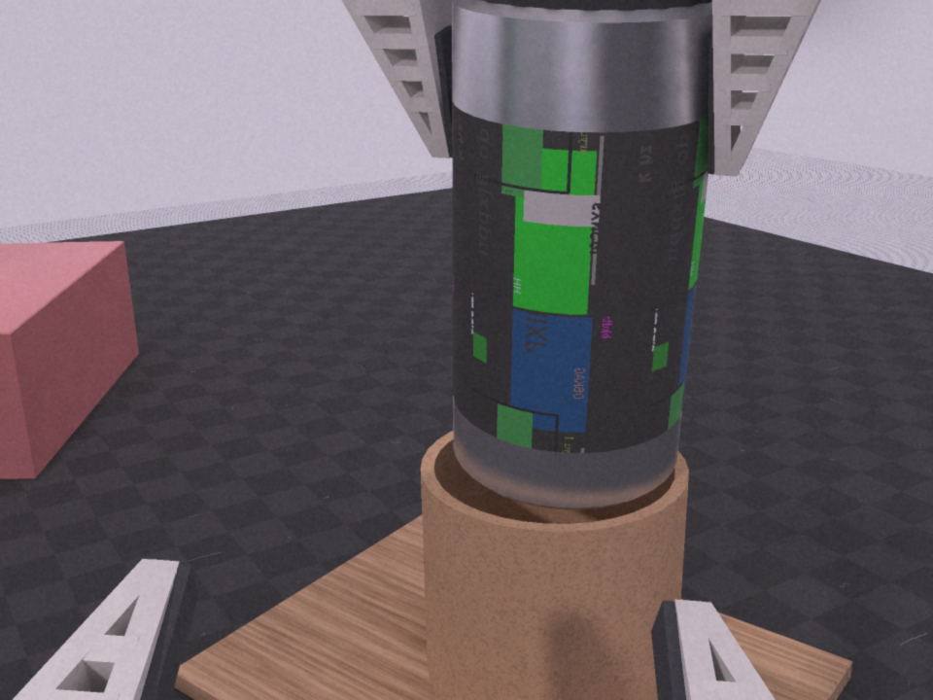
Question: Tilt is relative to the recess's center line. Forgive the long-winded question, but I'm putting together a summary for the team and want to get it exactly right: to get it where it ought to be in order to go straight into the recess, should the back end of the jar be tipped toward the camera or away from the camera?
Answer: Away
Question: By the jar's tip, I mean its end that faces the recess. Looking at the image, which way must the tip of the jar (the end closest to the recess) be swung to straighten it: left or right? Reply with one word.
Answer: right
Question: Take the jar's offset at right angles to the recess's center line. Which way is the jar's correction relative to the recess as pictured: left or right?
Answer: Left
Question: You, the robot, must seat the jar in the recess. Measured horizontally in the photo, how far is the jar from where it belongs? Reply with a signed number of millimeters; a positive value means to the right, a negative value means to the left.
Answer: +2.8 mm
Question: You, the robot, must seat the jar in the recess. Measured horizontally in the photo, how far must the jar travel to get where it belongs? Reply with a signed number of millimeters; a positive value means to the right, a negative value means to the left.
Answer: -2.8 mm
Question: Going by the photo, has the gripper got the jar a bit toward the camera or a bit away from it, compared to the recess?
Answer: A bit away from the camera, 2.2 mm.
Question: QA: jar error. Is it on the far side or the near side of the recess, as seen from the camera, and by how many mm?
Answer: Far side, 2.2 mm
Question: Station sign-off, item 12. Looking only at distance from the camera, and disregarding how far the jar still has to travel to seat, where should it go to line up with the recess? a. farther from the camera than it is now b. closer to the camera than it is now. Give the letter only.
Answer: b
